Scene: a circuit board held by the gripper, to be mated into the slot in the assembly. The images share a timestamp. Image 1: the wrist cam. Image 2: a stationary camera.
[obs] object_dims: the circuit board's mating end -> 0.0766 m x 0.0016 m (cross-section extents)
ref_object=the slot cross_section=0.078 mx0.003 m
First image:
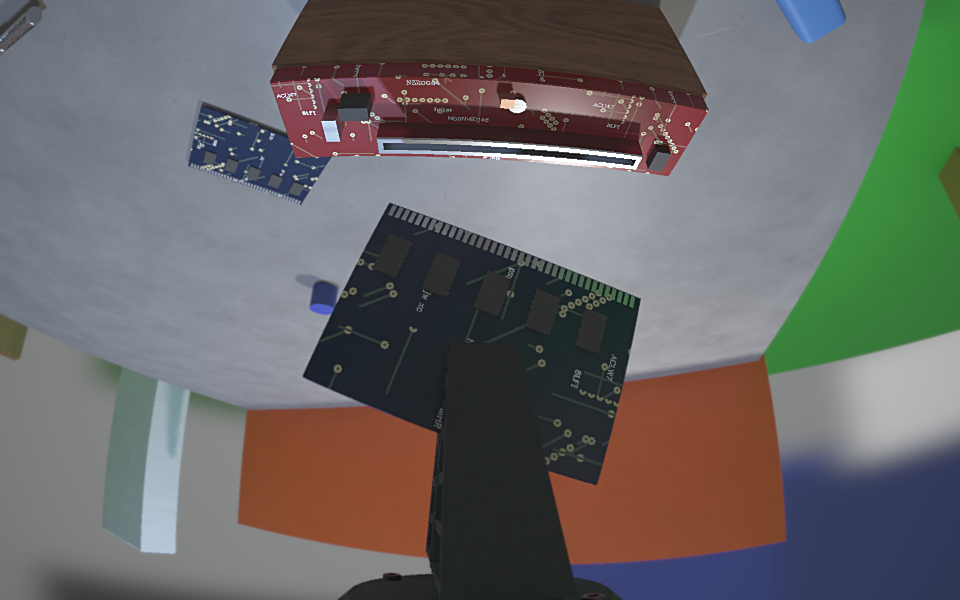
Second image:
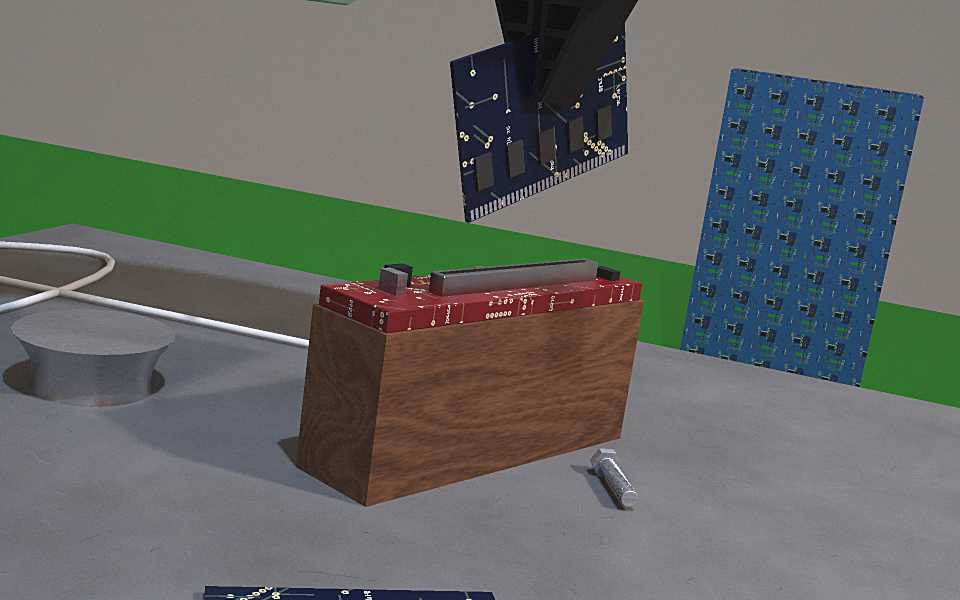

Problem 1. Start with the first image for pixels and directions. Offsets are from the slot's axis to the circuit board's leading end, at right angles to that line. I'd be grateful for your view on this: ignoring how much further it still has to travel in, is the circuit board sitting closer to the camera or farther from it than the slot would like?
farther
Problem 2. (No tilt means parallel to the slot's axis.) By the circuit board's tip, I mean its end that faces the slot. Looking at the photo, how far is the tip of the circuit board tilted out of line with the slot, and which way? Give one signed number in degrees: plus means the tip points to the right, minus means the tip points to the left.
19°
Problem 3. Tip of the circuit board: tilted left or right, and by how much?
Right by 19°
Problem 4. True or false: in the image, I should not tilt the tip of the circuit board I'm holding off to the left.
False
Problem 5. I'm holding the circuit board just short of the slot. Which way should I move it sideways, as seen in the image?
Right.
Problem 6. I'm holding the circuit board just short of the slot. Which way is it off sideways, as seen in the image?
Left.
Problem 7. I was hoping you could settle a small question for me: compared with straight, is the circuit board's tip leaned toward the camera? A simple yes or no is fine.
No
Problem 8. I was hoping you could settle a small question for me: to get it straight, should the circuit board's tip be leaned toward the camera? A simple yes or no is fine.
Yes
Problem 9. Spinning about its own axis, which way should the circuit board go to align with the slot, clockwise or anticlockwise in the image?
It should go anticlockwise.
